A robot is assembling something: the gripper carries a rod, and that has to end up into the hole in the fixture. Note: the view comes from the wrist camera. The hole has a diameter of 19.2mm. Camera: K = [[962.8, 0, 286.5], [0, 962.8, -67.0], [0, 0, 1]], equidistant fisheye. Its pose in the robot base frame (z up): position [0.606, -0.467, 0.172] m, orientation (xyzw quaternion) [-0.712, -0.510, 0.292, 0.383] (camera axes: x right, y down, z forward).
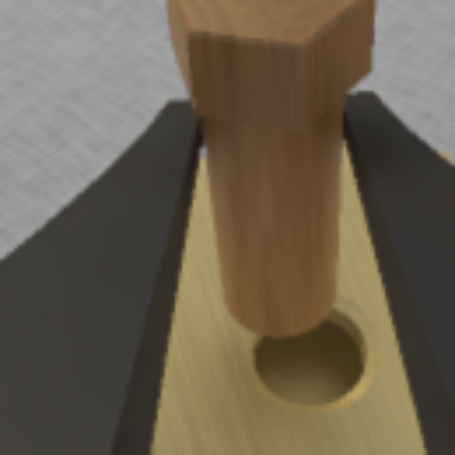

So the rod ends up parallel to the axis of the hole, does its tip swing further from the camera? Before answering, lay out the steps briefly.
If it were straight, the rod would be seen about 25° from end-on
It's seen about 33° from end-on
Its back end leans 33 - 25 = 8° further from the camera, so its tip points nearer to the camera
Answer: yes

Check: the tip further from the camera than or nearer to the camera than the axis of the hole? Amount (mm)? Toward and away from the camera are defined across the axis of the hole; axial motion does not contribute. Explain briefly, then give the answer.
Tip at (279, 291), hole at (310, 349)
Gap along the axis ≈ 13.7 mm
Pushed straight in, it lands at (277, 325)
Its miss has a component of 19.9 px further from the camera
Scale that way ≈ 5.4 px/mm
Offset = 19.9 / 5.4 = 3.7 mm
Answer: 3.7 mm further

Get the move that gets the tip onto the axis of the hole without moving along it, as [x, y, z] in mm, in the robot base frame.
[5.7, 4.0, -1.2]

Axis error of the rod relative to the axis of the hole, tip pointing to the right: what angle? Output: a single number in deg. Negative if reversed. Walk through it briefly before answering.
Tip at (279, 291)
50 mm back along its center line: (269, 61)
If it were straight, that would be at (294, 105)
The difference has a component of 30.7 px to the left
At about 8.62 px/mm, that's 30.7 / 8.62 = 3.6 mm
Its back end leans asin(3.6 / 50) = 4° that way, so its tip points to the right
Answer: 4

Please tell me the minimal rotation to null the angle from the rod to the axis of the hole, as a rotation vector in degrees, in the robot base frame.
[-1, 8, 0]

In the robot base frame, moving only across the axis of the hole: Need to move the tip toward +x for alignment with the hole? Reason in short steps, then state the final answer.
Move to the right ≈ 6.0 mm, along [0.40, 0.91, -0.08]
Move further from the camera ≈ -3.7 mm, along [-0.89, 0.41, 0.19]
x: 6.0 × 0.4 + -3.7 × -0.89 = 5.7 mm
Answer: yes

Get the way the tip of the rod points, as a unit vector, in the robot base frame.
[-0.06, 0.01, -1.00]

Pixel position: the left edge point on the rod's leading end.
(229, 287)

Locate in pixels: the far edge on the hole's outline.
(316, 298)

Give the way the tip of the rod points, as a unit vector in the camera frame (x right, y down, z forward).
[0.02, 0.81, 0.59]
